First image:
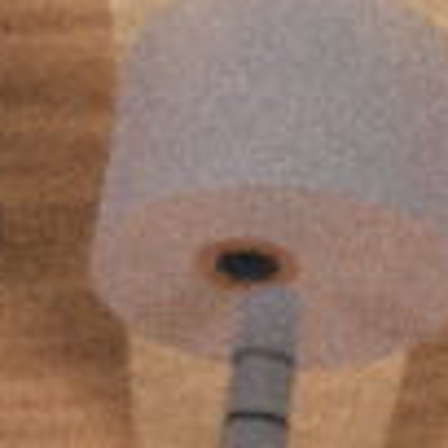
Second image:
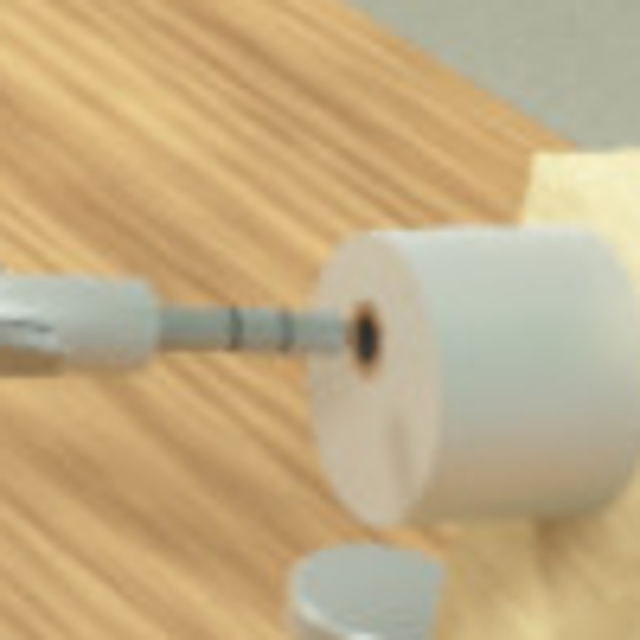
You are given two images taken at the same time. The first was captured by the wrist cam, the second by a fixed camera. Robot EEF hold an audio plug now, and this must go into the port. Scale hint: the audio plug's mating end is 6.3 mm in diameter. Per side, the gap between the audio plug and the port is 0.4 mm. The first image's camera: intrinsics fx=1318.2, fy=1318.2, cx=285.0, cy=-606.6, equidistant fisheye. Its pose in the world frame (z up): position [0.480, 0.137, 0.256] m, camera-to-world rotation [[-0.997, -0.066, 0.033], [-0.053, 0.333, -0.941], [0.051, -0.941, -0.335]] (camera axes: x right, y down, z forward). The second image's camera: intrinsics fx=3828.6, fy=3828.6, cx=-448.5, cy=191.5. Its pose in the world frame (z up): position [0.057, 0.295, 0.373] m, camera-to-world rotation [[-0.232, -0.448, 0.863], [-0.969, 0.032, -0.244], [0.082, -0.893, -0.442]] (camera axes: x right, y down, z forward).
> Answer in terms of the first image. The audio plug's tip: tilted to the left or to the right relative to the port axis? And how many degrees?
Right, 2°
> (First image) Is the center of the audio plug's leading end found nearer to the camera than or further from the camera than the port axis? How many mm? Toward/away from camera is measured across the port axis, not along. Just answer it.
Nearer, 3 mm
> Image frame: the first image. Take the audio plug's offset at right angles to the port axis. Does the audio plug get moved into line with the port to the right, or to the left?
left
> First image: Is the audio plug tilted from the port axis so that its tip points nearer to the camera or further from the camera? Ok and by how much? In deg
Further, 4°
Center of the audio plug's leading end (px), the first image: [271, 295]
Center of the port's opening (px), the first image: [247, 266]
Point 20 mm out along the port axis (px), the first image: [232, 423]
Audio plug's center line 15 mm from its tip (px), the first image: [257, 413]
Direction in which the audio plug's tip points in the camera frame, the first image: [0.09, -0.27, 0.96]
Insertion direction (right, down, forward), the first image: [0.05, -0.33, 0.94]
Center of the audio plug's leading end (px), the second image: [342, 334]
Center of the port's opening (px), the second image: [366, 339]
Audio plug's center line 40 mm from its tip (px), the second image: [70, 324]
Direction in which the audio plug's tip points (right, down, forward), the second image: [0.97, 0.04, 0.24]
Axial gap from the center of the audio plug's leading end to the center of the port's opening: 5 mm
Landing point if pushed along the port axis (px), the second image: [378, 332]
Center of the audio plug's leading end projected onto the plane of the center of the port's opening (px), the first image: [275, 255]
